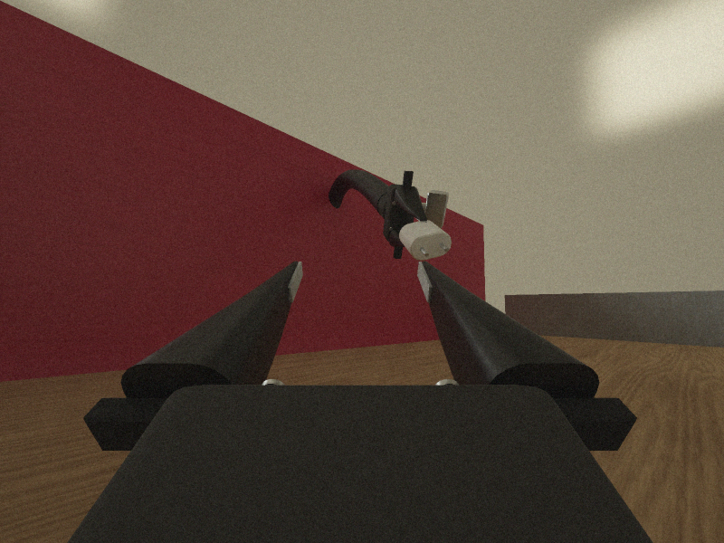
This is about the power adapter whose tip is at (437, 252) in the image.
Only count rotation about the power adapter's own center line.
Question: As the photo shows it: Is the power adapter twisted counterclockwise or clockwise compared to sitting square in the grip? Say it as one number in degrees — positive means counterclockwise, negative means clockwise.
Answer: +16

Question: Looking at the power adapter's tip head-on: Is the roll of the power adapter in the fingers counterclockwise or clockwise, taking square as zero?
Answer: counterclockwise

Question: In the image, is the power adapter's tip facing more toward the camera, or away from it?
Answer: toward
